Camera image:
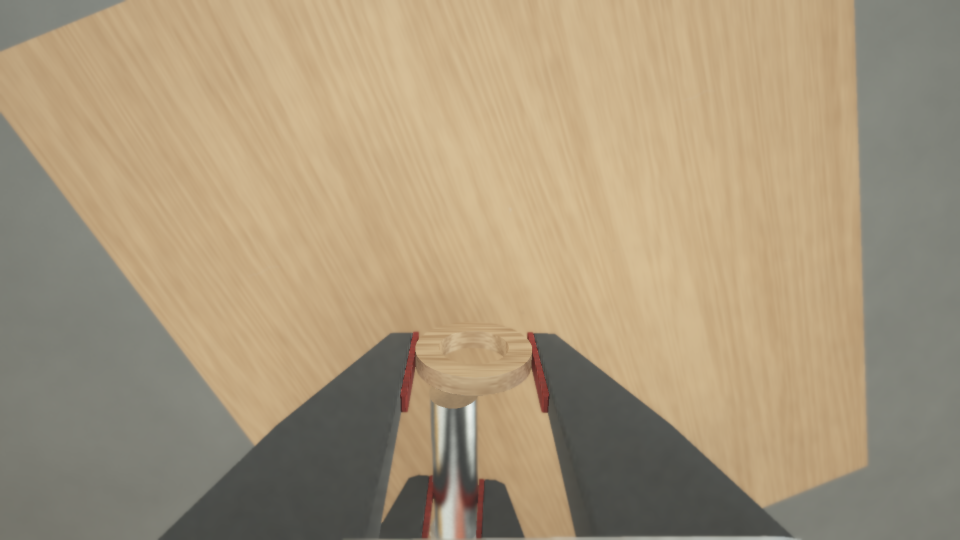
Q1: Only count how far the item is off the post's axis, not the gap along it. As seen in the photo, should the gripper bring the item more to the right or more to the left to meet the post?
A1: It should bring it more to the left.
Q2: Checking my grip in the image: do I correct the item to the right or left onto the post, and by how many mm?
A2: Left, 4.9 mm
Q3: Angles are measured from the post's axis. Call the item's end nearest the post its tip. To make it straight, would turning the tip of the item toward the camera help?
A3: No
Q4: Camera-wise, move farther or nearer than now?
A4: Farther
